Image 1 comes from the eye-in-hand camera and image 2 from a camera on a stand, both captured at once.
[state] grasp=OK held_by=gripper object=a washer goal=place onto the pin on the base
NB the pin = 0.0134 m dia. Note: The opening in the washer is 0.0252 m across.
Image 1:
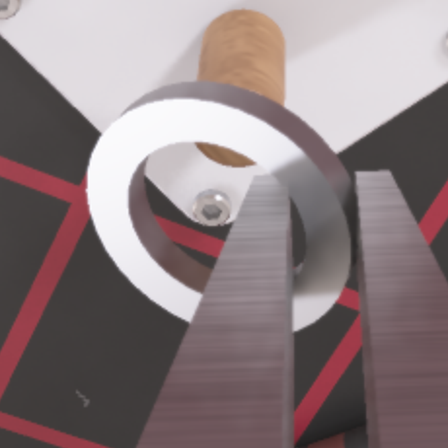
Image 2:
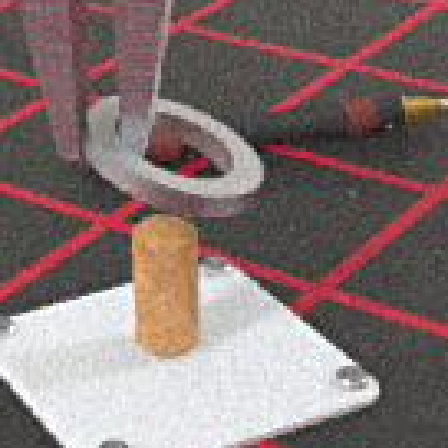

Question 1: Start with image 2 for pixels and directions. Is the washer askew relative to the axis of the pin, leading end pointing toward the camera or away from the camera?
Away

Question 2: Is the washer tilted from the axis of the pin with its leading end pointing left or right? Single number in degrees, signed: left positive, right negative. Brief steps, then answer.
Leading end at [167, 164]
10 mm back along its center line: [182, 123]
If it were straight, that would be at [165, 119]
The difference has a component of 16.9 px right
At about 5.0 px/mm, that's 16.9 / 5.0 = 3.4 mm
Its tail end leans asin(3.4 / 10) = 20° that way, so its leading end points left
Answer: 20

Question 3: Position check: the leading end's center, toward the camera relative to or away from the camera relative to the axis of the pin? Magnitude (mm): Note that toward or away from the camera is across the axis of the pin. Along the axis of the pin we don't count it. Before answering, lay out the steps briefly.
Image 2: leading end at [167, 164], pin at [164, 226]
Image 1: leading end at [230, 202], pin at [236, 133]
Let g be the gap along the axis, d the offset away from image 2's camera, and s the offset to the right in image 2
s ≈ 0.9 mm
In image 2 it looks 12.5 mm out along the axis: 0.88 g + 0.47 d = 12.5
In image 1 it looks 9.2 mm out along the axis: 0.54 g + 0.82 d + 0.21 s = 9.2
Solving: g = 12.9 mm, d = 2.5 mm
Answer: Away, 2.5 mm

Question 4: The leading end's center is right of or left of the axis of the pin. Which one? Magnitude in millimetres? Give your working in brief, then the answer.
Leading end at [167, 164], pin at [164, 226]
Gap along the axis ≈ 12.7 mm
Pushed straight on, it lands at [168, 220]
Its miss has a component of 4.3 px right
Scale that way ≈ 4.91 px/mm
Offset = 4.3 / 4.91 = 0.9 mm
Answer: Right, 0.9 mm
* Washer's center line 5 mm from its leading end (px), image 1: [215, 223]
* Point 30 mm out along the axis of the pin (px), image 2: [160, 92]
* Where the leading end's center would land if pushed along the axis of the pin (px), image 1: [234, 150]
